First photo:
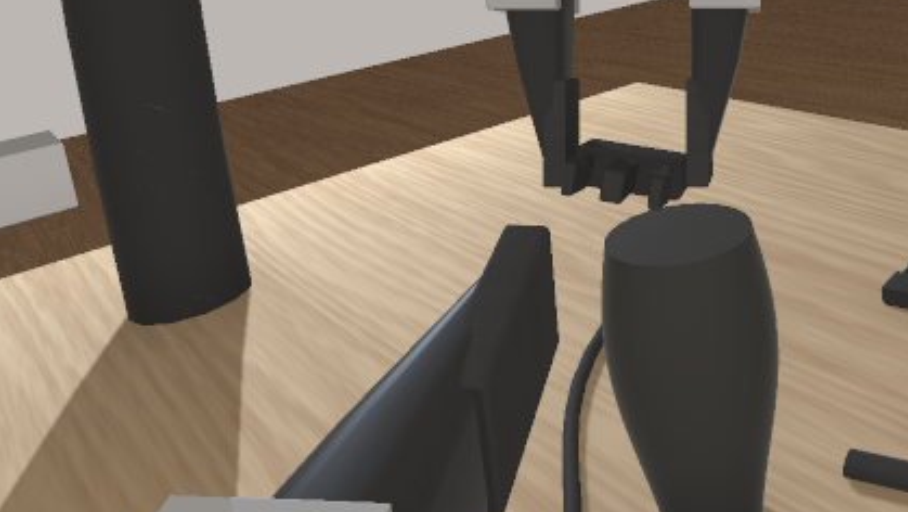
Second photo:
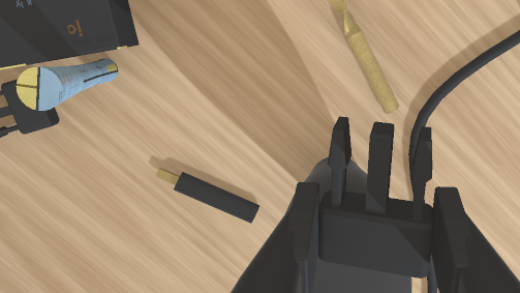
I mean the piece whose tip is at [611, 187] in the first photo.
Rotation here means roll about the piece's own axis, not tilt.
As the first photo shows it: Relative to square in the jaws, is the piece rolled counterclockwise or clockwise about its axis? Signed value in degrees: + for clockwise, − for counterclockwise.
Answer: +9
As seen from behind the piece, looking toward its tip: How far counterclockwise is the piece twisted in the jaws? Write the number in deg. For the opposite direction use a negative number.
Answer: +9
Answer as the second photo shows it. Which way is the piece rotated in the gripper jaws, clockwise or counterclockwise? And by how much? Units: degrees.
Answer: 9 deg clockwise
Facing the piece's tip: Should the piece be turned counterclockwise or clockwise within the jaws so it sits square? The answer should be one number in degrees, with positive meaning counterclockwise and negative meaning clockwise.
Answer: +9
